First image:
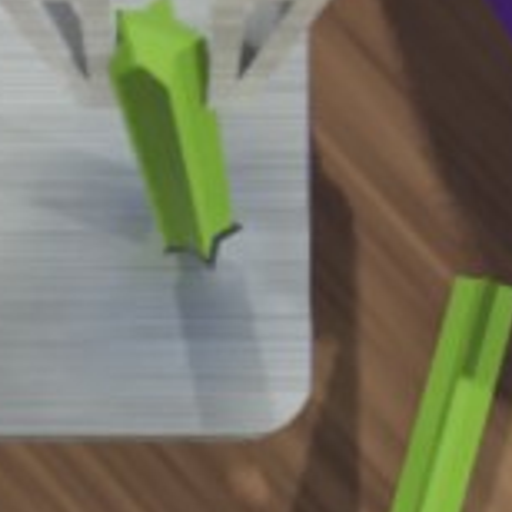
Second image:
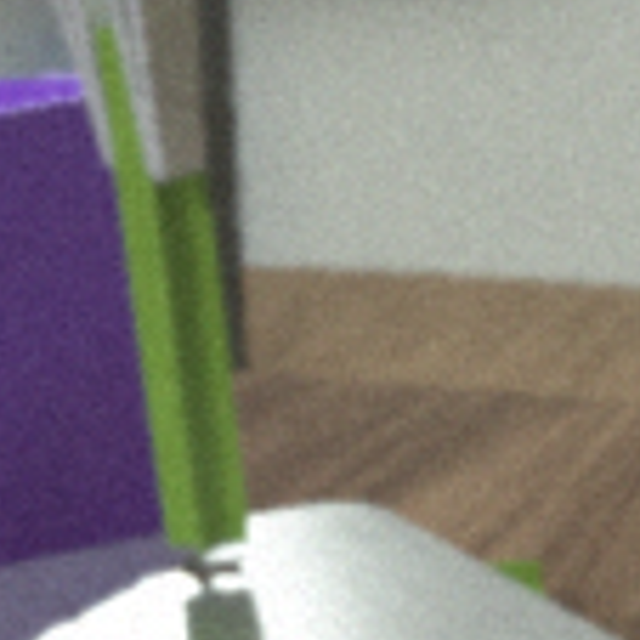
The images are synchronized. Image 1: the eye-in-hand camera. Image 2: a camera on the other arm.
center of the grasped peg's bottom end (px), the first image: (195, 224)
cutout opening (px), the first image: (199, 227)
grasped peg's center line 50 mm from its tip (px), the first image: (163, 88)
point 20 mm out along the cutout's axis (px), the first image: (203, 199)
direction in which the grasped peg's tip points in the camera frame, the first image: [0.09, 0.18, 0.98]
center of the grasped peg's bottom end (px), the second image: (212, 538)
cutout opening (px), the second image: (209, 568)
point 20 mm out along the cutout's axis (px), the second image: (200, 410)
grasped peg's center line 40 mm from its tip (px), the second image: (170, 221)
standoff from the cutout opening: 4.1 mm
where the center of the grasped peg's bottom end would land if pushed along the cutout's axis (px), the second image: (214, 569)
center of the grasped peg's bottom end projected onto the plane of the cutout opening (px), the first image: (194, 230)
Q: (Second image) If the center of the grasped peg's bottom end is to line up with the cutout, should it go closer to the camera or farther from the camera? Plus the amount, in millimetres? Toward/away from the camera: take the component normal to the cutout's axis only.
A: farther, 0.4 mm
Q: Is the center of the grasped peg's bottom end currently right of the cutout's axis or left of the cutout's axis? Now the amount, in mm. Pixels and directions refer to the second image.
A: right, 0.6 mm
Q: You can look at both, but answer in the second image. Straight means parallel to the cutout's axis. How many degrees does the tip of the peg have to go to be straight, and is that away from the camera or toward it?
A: 7°, toward the camera
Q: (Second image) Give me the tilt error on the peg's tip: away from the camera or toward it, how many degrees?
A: Away from the camera, 7°
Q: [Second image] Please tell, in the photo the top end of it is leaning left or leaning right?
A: left
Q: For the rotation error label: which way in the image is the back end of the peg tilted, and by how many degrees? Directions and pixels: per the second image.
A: Left, 4°
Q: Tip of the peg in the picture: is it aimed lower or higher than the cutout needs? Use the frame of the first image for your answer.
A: lower
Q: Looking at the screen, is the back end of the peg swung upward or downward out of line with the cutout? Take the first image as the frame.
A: upward
